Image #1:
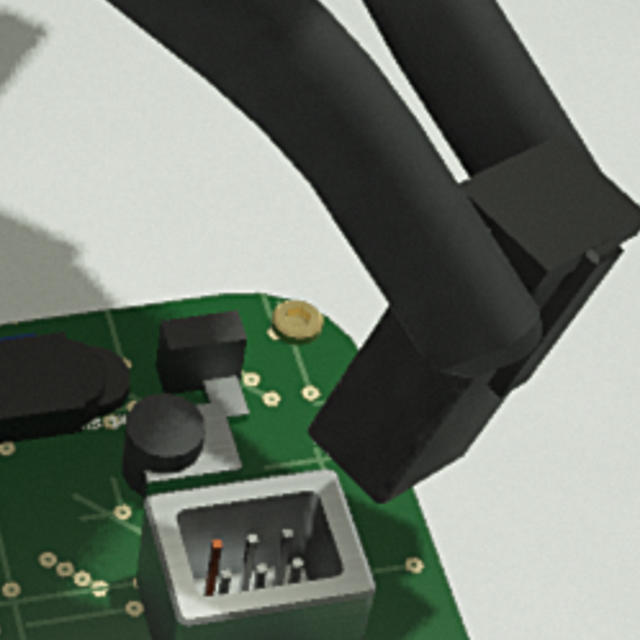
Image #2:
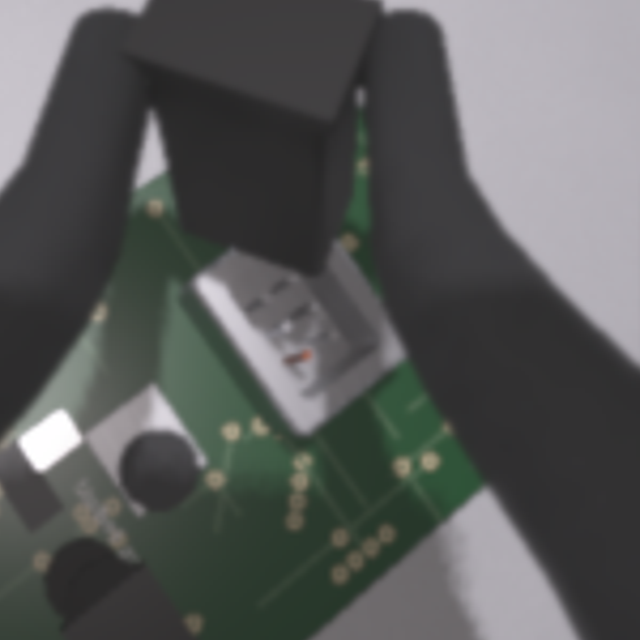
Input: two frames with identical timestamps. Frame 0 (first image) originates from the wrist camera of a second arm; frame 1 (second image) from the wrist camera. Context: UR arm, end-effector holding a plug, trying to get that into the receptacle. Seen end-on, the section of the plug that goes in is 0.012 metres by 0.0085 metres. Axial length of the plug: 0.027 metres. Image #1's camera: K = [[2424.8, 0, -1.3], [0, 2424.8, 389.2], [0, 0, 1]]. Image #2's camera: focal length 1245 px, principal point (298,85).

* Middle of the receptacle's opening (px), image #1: (259,542)
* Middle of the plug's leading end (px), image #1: (385,444)
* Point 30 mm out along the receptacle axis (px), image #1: (302,303)
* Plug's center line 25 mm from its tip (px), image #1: (541,220)
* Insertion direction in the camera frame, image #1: [-0.02, 0.62, 0.79]
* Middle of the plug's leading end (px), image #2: (267,209)
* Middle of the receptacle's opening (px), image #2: (304,315)
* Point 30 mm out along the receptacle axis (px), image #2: (405,274)
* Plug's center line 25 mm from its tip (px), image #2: (254,42)
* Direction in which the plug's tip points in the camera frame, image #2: [0.01, 0.50, 0.87]
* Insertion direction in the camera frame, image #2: [-0.21, 0.26, 0.94]
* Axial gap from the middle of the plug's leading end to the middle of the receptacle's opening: 11 mm
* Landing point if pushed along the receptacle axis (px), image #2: (243,230)
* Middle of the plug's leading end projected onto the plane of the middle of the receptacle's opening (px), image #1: (365,526)
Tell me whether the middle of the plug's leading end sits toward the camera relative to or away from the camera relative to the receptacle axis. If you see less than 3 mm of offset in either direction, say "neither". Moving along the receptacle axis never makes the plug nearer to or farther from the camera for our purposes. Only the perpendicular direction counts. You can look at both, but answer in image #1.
Away
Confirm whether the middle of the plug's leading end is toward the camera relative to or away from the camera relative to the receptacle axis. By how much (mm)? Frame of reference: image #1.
Away, 4 mm
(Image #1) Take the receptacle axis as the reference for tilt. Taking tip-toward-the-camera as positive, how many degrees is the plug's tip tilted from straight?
9.7 degrees
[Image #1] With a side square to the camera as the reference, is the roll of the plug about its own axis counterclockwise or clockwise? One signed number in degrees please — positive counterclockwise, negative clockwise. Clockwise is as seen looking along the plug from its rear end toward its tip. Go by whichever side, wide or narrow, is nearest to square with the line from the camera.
-16.7
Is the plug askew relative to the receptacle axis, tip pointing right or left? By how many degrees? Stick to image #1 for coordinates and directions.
Left, 16.5°
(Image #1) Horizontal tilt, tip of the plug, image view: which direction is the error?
Left
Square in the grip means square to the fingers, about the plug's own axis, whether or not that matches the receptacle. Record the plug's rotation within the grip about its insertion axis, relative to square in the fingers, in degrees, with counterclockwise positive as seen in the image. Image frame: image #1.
-20.2°
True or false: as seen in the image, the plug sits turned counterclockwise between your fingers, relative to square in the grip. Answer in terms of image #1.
False
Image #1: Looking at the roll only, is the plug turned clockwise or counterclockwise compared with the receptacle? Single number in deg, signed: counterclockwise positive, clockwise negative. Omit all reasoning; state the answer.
+30.7
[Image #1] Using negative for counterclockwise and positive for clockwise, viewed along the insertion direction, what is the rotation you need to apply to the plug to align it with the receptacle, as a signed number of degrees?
+30.7°
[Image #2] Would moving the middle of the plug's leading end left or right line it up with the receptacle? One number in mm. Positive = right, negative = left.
+5
